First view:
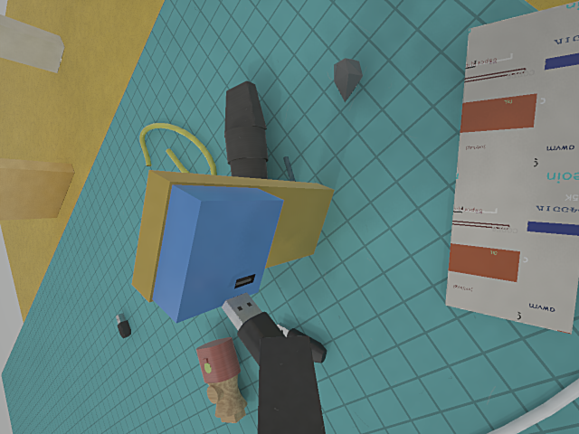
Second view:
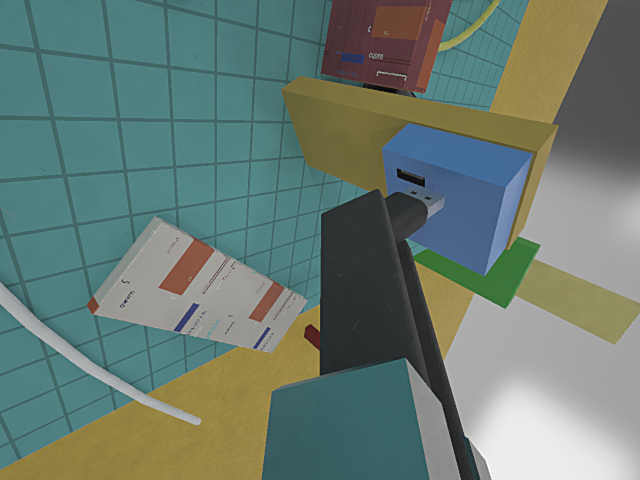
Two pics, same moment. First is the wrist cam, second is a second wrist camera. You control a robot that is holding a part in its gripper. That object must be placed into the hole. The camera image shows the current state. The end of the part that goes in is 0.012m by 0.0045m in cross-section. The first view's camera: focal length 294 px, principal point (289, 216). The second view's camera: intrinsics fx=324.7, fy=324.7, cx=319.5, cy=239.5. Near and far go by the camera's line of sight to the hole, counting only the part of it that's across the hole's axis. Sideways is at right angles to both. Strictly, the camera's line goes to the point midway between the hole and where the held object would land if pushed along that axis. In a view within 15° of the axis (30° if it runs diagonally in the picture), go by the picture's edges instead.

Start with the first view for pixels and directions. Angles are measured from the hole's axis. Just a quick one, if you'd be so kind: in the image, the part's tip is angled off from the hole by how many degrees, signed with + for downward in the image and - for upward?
-14°
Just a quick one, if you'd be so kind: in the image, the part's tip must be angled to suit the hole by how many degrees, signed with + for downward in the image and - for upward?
+14°
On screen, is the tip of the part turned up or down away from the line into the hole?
up
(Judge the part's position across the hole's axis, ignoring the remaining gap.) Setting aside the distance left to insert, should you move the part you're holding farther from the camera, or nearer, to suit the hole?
Farther
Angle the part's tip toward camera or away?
away
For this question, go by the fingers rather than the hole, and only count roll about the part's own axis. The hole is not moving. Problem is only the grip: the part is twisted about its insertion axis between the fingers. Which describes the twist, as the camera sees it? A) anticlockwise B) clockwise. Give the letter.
B
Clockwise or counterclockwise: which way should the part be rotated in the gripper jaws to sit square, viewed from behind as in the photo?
Counterclockwise
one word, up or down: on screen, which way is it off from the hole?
down
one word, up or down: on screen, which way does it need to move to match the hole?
up
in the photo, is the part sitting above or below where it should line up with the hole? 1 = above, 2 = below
2
